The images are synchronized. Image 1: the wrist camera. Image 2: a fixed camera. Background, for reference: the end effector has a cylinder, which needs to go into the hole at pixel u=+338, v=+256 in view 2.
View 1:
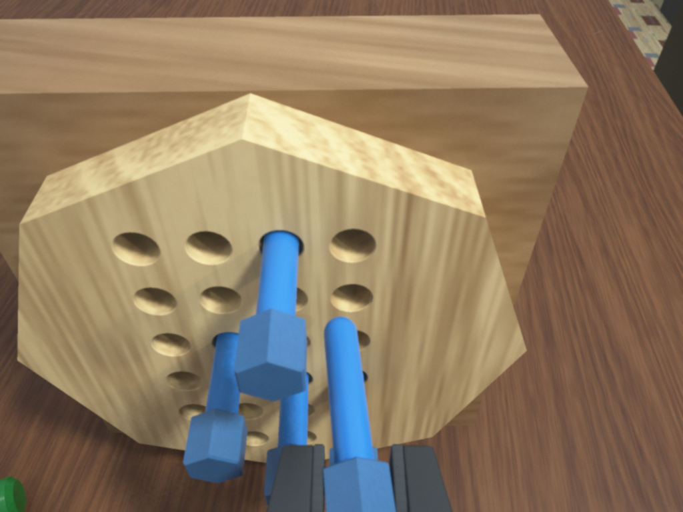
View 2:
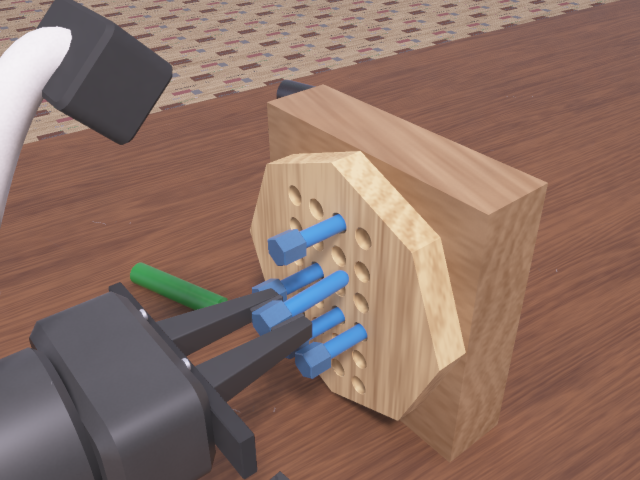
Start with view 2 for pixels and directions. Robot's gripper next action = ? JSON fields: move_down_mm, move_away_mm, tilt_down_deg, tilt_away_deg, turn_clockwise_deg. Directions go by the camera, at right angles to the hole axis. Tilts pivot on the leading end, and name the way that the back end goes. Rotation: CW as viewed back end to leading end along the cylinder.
{"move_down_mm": -9.6, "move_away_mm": 8.9, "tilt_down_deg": -3, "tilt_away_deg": 2, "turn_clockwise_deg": 0}
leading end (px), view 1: x=338, y=320
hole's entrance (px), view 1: x=286, y=299
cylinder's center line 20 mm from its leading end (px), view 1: x=346, y=392
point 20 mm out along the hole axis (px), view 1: x=282, y=366
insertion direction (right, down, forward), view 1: [-0.02, -0.71, 0.70]
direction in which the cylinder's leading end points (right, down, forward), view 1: [-0.09, -0.71, 0.70]
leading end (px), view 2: x=346, y=275
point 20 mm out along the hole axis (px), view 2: x=305, y=272
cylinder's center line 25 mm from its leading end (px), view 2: x=305, y=299
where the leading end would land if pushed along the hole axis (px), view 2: x=357, y=269
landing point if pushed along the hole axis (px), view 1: x=338, y=300
